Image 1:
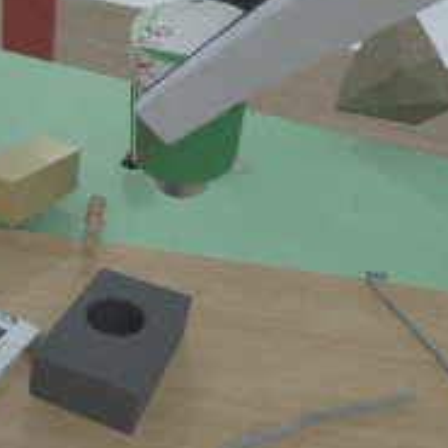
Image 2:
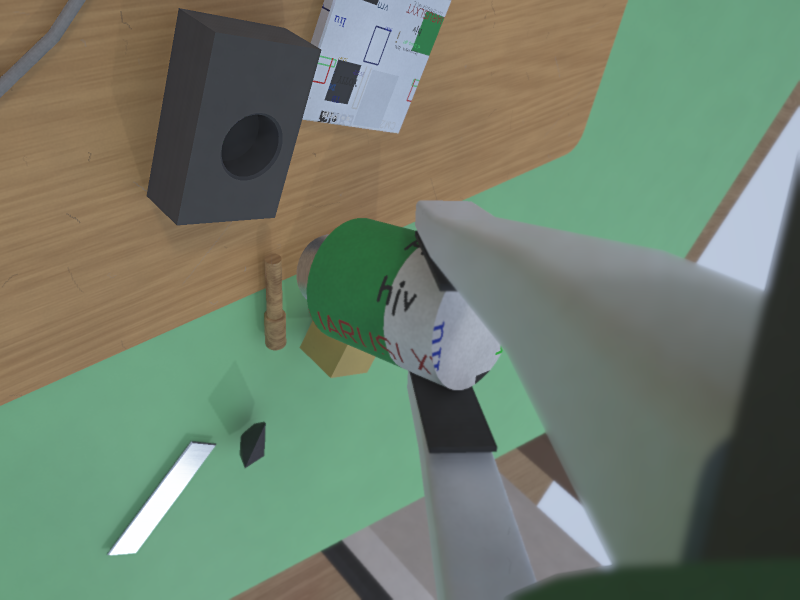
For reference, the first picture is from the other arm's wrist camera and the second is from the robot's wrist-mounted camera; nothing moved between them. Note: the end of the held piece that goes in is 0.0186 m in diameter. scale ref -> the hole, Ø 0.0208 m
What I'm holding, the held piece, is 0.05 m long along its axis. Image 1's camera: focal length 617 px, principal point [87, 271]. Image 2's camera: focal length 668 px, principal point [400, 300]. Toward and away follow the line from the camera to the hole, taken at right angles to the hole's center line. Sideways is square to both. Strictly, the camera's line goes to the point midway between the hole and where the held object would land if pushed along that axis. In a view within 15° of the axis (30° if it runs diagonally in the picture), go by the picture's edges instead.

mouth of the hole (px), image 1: [115, 315]
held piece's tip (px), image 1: [181, 178]
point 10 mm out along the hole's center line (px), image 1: [118, 293]
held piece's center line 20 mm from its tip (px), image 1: [185, 126]
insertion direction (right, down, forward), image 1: [-0.08, 0.82, 0.56]
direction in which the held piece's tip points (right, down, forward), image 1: [0.06, 0.63, 0.78]
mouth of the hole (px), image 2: [252, 147]
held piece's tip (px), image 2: [322, 268]
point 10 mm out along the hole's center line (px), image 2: [271, 162]
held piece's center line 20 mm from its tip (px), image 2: [377, 287]
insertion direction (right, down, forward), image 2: [-0.67, -0.55, 0.49]
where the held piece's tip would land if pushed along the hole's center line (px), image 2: [212, 174]
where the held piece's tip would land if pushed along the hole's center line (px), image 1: [156, 313]

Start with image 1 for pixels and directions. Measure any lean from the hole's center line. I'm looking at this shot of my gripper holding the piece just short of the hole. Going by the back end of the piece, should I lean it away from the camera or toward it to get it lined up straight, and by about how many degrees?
Away from the camera, 18.1°

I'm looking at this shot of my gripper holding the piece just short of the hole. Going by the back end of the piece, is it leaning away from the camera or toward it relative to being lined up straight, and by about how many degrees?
Toward the camera, 18.1°

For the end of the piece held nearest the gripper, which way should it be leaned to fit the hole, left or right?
right

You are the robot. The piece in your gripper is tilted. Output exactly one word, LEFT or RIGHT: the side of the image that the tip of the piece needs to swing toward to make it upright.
LEFT

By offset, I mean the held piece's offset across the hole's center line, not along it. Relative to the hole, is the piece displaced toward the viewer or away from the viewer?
Away from the viewer

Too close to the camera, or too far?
Too far.

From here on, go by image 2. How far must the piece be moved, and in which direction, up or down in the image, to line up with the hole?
14.1 mm up

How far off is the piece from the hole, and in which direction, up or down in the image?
14.1 mm down

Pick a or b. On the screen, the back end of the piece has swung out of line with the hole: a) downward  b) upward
b

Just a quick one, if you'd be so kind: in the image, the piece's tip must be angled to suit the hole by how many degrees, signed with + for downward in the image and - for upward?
-15.8°
